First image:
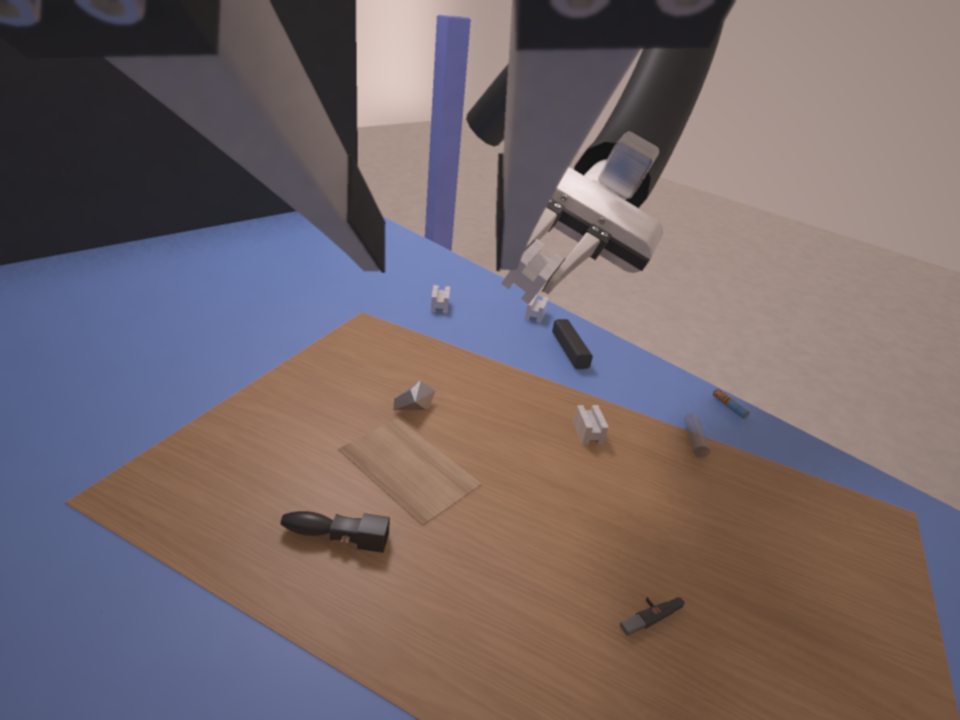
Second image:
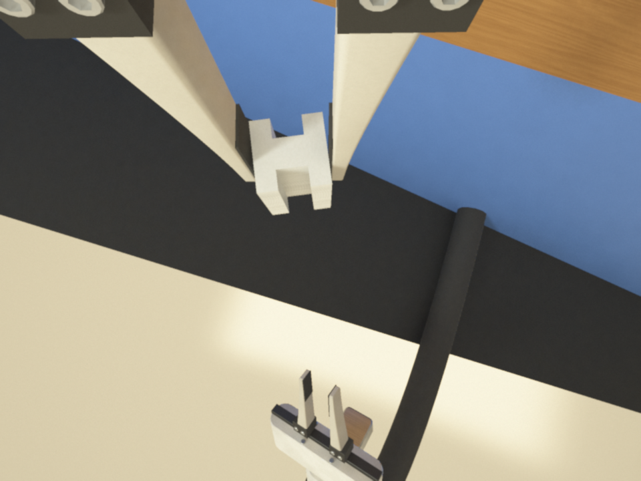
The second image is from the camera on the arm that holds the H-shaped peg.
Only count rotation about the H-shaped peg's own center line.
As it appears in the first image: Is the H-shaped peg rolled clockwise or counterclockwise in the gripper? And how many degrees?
7 deg clockwise

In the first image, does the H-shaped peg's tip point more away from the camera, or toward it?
toward

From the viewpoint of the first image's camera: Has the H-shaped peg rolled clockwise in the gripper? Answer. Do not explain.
yes

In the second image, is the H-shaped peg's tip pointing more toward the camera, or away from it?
away

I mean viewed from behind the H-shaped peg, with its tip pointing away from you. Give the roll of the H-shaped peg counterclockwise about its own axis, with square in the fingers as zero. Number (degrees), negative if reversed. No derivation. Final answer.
7
